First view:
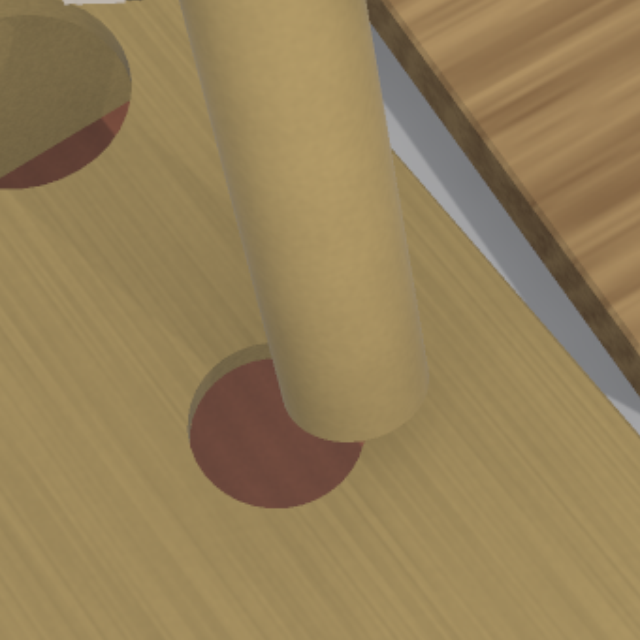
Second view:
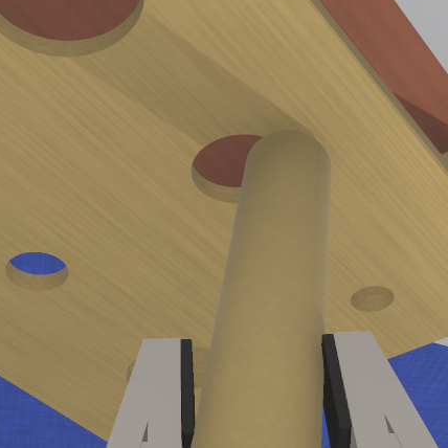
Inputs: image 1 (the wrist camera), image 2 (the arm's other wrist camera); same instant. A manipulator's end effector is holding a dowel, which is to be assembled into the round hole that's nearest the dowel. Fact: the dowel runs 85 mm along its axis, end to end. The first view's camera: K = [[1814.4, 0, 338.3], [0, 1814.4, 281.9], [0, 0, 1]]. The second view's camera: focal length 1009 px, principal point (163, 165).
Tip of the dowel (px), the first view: (355, 384)
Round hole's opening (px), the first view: (276, 423)
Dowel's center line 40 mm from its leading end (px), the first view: (281, 40)
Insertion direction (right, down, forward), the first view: [-0.02, 0.44, 0.90]
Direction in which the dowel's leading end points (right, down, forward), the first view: [0.15, 0.69, 0.71]
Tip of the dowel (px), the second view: (288, 168)
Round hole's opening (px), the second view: (241, 170)
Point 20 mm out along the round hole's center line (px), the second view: (249, 268)
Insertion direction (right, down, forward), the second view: [-0.01, -0.72, 0.69]
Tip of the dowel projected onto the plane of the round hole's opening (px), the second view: (286, 157)
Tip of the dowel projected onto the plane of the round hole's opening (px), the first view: (354, 394)
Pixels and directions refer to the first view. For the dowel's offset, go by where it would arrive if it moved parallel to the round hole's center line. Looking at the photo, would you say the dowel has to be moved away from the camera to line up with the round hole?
No
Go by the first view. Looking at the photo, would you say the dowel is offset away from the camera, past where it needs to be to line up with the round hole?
Yes
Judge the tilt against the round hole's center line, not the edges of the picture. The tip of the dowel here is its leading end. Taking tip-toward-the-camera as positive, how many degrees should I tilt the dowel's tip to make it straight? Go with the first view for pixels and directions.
-18 degrees
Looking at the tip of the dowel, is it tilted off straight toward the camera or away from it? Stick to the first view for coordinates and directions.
Toward
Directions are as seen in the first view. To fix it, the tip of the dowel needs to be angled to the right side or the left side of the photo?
It needs to be angled to the left side.
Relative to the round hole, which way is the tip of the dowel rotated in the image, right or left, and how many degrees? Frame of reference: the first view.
Right, 10 degrees
